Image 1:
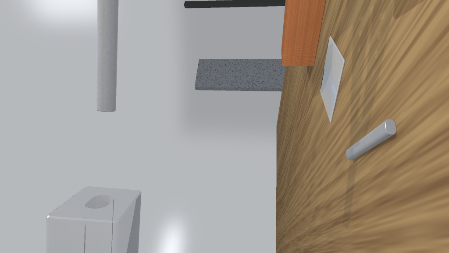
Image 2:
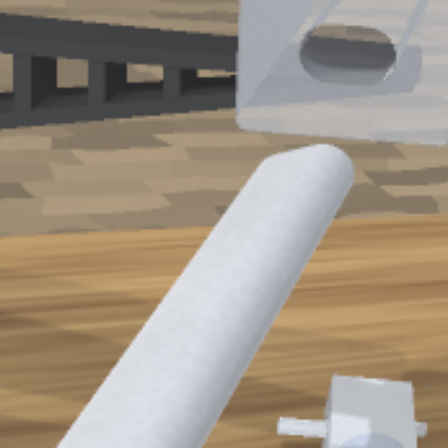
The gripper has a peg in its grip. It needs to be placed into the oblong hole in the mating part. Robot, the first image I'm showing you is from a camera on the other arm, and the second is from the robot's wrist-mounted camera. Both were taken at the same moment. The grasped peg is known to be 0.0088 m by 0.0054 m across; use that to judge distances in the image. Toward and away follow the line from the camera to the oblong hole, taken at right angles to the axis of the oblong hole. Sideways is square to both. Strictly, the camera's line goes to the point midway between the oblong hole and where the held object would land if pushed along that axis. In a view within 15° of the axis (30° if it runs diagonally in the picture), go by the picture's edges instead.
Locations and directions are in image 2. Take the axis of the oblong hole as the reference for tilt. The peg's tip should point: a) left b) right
a
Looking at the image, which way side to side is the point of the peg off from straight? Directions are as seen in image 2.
Right
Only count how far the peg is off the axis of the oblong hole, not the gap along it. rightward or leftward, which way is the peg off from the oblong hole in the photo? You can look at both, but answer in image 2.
rightward
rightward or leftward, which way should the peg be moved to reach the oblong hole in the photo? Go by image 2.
leftward
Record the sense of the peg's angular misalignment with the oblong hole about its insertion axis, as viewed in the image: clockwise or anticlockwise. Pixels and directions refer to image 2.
anticlockwise
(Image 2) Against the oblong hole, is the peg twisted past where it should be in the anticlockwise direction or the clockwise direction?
anticlockwise
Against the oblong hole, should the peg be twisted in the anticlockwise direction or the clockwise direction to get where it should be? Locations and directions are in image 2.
clockwise
